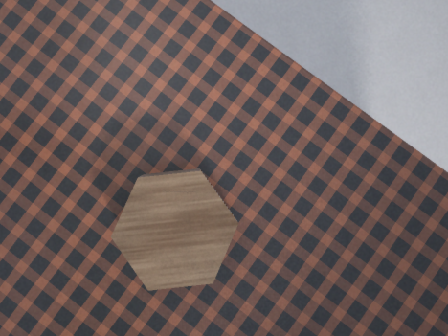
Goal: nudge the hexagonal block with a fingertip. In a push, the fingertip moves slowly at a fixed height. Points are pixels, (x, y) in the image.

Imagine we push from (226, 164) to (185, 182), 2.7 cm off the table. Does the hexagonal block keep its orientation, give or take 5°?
No
